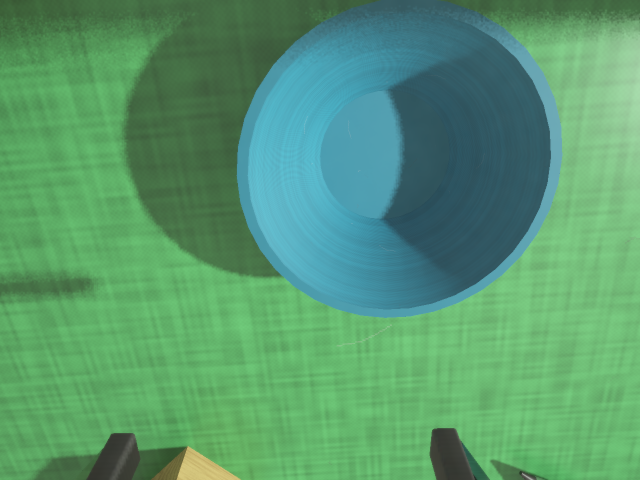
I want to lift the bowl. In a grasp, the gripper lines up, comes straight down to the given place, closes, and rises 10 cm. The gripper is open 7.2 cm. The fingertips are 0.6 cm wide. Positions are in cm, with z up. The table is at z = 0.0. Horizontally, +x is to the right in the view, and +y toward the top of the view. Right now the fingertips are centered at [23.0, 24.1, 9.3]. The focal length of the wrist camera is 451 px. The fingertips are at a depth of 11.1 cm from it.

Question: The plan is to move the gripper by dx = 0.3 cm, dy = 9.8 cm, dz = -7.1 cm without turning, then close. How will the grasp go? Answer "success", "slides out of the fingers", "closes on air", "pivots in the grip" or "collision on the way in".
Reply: collision on the way in

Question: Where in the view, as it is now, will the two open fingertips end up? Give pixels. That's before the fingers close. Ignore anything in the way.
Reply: [183, 23] and [416, 19]

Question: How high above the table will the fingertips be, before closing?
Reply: 2.2 cm
